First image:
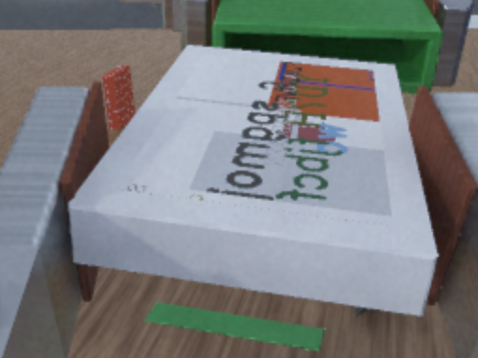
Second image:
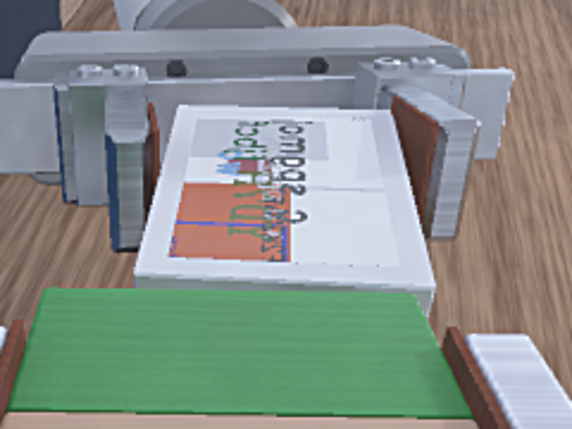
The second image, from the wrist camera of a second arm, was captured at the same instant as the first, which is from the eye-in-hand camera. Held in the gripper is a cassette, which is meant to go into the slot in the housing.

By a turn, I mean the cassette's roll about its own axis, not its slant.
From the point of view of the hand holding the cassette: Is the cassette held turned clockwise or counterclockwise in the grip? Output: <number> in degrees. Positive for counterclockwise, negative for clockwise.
-1
